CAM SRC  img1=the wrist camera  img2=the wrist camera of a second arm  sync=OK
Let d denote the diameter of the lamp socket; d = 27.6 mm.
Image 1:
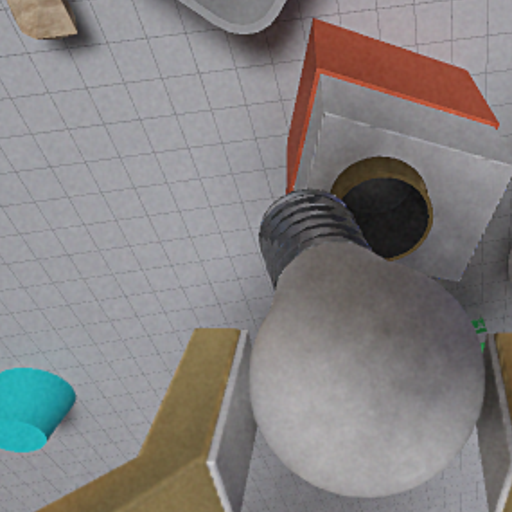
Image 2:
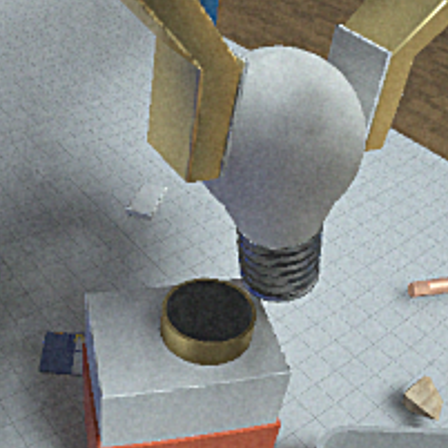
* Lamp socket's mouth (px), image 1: (382, 220)
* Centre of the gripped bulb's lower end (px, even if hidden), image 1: (306, 230)
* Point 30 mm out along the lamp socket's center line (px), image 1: (395, 285)
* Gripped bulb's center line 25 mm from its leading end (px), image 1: (330, 287)
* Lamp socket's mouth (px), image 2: (209, 310)
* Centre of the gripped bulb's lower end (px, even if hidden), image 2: (279, 272)
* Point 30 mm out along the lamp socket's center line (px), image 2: (219, 237)
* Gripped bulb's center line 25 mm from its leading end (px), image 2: (279, 217)
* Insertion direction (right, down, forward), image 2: [-0.02, 0.87, 0.49]
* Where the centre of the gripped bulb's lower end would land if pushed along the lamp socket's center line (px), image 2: (273, 298)
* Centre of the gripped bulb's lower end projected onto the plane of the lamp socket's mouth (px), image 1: (305, 207)

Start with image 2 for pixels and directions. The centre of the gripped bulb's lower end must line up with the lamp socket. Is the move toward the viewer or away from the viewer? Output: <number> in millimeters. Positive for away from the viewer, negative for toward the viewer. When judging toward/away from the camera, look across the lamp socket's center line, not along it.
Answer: -10

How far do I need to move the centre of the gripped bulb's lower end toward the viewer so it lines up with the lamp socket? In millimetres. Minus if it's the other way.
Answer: +10

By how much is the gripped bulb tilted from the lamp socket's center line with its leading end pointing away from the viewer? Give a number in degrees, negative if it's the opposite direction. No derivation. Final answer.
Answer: +9

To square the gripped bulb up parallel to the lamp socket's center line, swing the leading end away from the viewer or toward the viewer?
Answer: Toward

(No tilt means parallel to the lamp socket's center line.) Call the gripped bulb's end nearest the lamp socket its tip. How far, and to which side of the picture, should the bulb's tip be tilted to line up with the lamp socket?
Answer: 9° to the left

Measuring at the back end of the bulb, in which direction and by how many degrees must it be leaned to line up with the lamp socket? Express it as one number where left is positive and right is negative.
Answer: -9°
